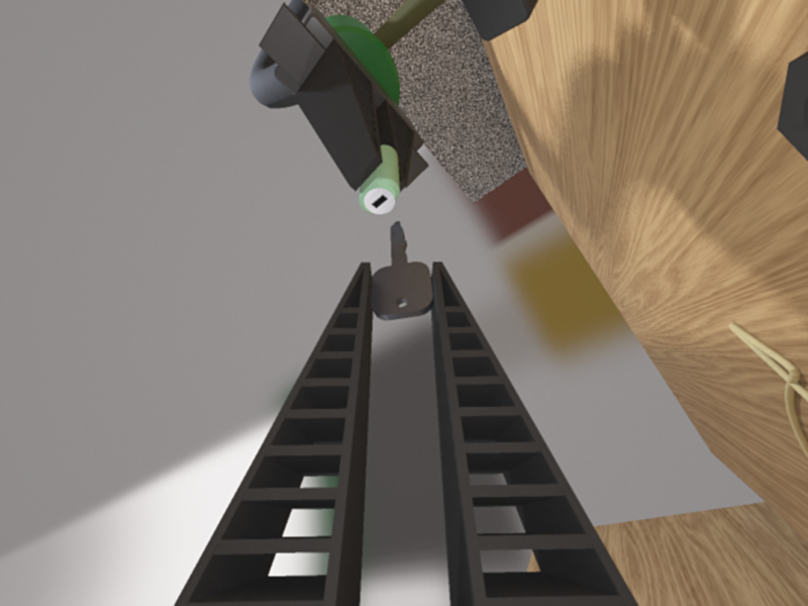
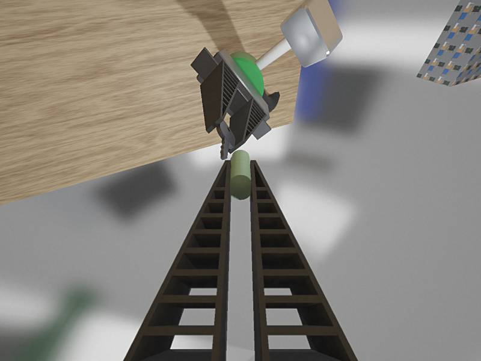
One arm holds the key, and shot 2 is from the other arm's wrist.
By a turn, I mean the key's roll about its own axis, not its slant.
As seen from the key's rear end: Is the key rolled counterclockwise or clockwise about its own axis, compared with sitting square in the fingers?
counterclockwise
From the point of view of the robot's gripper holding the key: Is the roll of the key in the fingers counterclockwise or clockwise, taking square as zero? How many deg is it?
11° counterclockwise
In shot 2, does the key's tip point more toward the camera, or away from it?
toward
